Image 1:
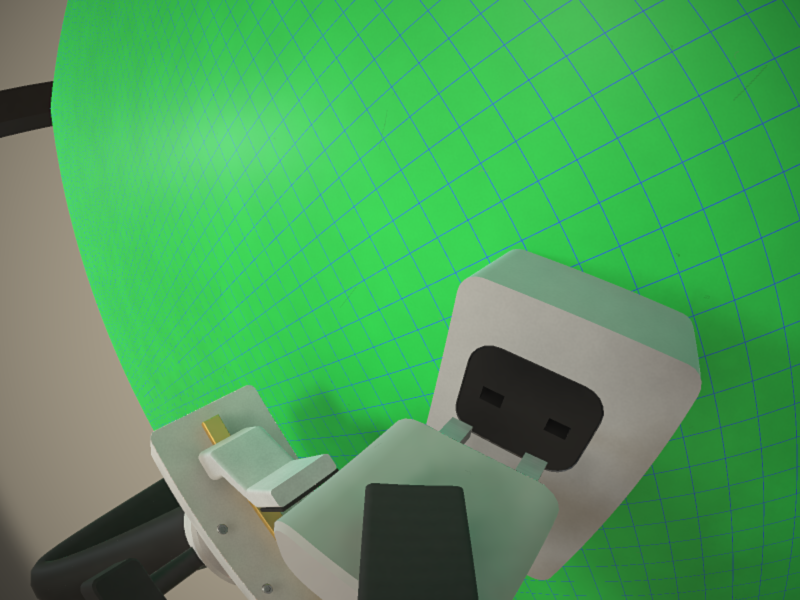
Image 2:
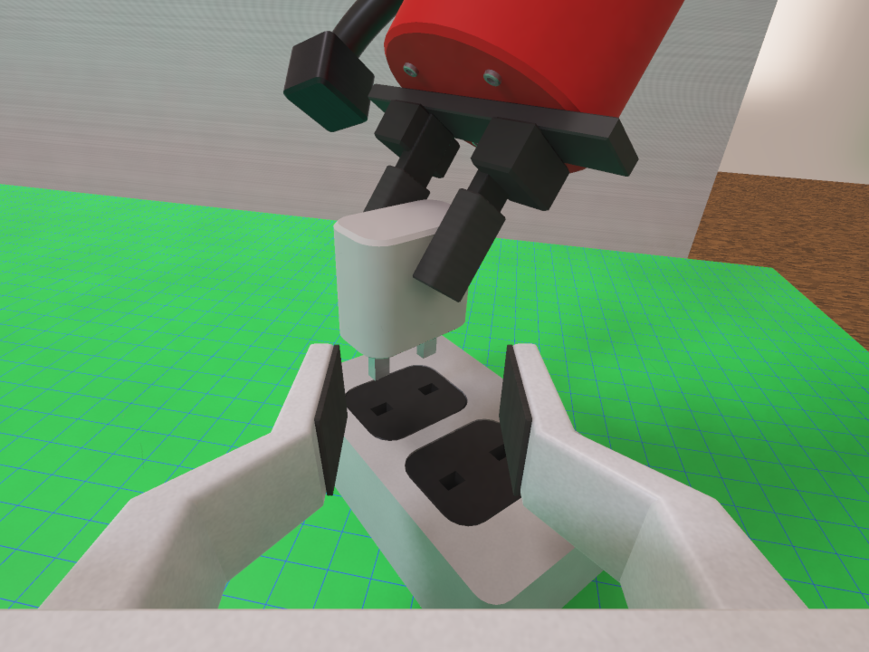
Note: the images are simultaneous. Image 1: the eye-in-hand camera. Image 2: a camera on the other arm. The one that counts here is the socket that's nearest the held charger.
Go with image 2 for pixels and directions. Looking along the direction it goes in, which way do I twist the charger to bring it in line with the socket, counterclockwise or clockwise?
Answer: Twist it 3° clockwise.
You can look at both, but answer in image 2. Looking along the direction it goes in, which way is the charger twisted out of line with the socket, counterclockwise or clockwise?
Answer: It's twisted 3° counterclockwise out of line.
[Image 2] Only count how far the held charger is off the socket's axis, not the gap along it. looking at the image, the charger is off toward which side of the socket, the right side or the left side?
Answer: the left side
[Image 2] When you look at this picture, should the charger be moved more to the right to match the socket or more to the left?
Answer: right
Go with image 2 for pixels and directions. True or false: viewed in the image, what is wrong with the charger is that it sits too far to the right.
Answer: False
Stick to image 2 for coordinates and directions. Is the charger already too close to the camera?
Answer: Yes
